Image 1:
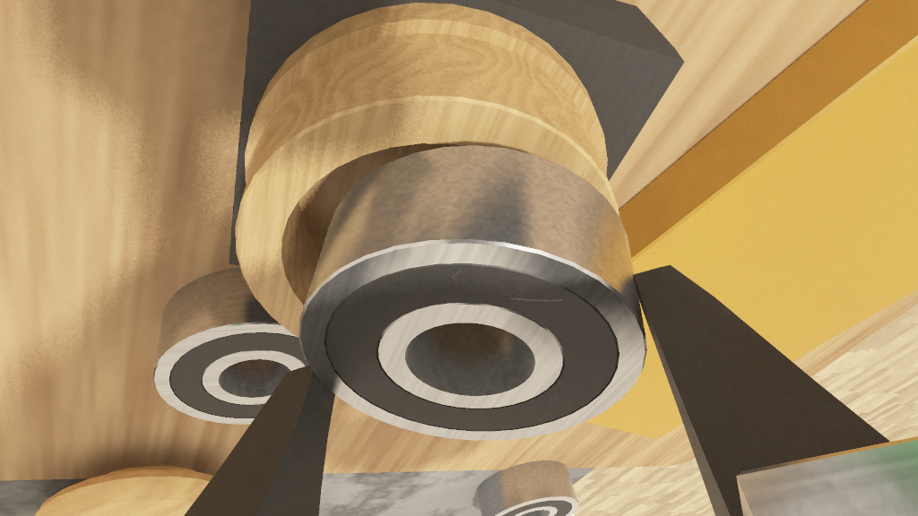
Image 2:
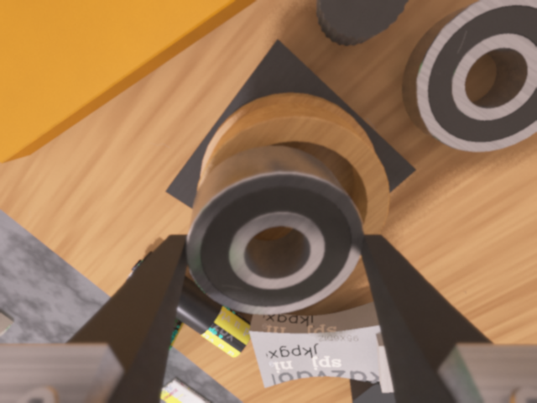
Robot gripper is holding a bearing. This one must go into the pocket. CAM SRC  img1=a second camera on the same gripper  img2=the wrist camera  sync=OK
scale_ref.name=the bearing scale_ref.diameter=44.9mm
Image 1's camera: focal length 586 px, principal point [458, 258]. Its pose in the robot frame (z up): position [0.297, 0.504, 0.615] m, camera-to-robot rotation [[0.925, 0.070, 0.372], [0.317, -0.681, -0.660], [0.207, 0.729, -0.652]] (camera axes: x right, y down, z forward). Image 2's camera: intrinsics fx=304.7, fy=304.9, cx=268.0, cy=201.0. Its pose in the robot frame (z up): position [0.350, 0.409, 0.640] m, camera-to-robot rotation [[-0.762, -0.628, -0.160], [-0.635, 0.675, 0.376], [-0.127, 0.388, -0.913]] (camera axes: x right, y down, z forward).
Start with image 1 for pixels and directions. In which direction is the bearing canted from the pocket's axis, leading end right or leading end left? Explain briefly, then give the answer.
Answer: Leading end at [475, 268]
10 mm back along its center line: [472, 321]
If it were straight, that would be at [481, 320]
The difference has a component of 9.0 px left
At about 7.2 px/mm, that's 9.0 / 7.2 = 1.2 mm
Its tail end leans asin(1.2 / 10) = 7° that way, so its leading end points right
Answer: Right

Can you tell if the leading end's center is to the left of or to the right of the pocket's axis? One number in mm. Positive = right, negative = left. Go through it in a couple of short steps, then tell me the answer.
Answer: Leading end at [475, 268], pocket at [432, 266]
Gap along the axis ≈ 3.0 mm
Pushed straight in, it lands at [474, 254]
Its miss has a component of 43.0 px right
Scale that way ≈ 6.44 px/mm
Offset = 43.0 / 6.44 = 6.7 mm
Answer: 6.7

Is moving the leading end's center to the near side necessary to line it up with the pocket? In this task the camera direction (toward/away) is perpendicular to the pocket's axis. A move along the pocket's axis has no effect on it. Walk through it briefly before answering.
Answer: Image 1: leading end at [475, 268], pocket at [432, 266]
Image 2: leading end at [269, 217], pocket at [292, 213]
Let g be the gap along the axis, d the offset away from image 1's camera, and s the offset to the right in image 1
s ≈ 6.7 mm
In image 1 it looks 0.5 mm out along the axis: 0.72 g + 0.69 d - 0.04 s = 0.5
In image 2 it looks 0.5 mm out along the axis: 0.52 g - 0.76 d - 0.38 s = 0.5
Solving: g = 3.0 mm, d = -2.0 mm
Answer: No

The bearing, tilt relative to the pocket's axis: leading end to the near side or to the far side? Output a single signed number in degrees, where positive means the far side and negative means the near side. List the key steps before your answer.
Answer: Leading end at [475, 268]
10 mm back along its center line: [472, 321]
If it were straight, that would be at [481, 320]
The difference has a component of 0.9 px to the far side
At about 4.51 px/mm, that's 0.9 / 4.51 = 0.2 mm
Its tail end leans asin(0.2 / 10) = 1° that way, so its leading end points to the near side
Answer: -1

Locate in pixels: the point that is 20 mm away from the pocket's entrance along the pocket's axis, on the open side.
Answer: [435, 374]

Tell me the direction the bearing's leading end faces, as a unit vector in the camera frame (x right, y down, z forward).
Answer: [0.07, -0.72, 0.69]

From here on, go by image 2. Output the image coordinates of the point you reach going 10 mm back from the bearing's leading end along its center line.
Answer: [274, 238]

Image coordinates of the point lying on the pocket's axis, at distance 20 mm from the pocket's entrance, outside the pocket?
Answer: [297, 254]

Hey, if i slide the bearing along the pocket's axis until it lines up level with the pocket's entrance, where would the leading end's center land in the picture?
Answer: [269, 212]

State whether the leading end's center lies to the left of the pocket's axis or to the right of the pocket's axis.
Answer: Left

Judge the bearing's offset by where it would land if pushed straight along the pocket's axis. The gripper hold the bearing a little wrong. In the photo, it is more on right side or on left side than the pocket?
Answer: Left side
